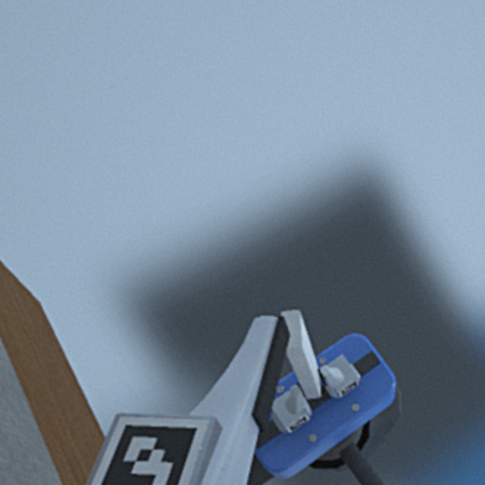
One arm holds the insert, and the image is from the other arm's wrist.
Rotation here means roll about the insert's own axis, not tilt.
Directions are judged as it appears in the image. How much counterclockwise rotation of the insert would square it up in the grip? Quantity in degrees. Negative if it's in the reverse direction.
28.5
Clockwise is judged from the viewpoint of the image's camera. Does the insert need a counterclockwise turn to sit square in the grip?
Yes
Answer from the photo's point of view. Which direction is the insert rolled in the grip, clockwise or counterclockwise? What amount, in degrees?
Clockwise, 28.5°
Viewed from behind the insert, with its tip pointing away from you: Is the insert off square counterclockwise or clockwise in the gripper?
Counterclockwise
